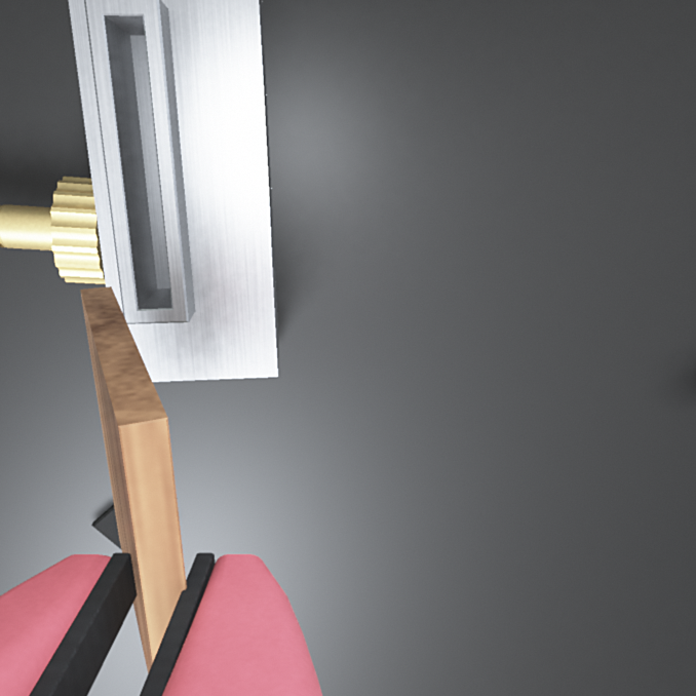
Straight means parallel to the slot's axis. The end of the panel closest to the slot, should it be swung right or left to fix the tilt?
It should be swung right.

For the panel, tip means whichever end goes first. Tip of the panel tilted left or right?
Left

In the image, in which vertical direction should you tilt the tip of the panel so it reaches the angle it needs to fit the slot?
Down

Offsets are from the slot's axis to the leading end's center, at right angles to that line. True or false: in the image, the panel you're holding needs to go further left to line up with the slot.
False

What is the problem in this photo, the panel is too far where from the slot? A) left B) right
A

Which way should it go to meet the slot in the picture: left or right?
Right

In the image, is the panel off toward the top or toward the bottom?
Bottom

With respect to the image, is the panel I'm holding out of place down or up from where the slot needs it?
down

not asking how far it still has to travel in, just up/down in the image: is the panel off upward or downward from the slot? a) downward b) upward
a
